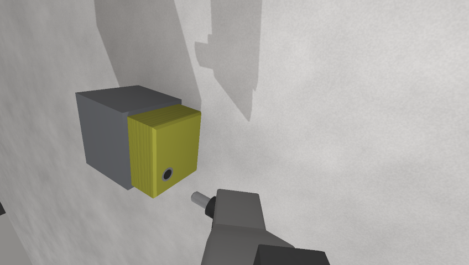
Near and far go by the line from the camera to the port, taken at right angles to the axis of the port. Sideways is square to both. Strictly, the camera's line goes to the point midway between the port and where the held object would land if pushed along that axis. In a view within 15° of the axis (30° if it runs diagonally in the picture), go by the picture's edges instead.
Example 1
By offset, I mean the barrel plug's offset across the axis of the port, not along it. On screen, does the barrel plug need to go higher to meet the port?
Yes
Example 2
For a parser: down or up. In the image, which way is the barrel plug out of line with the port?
down
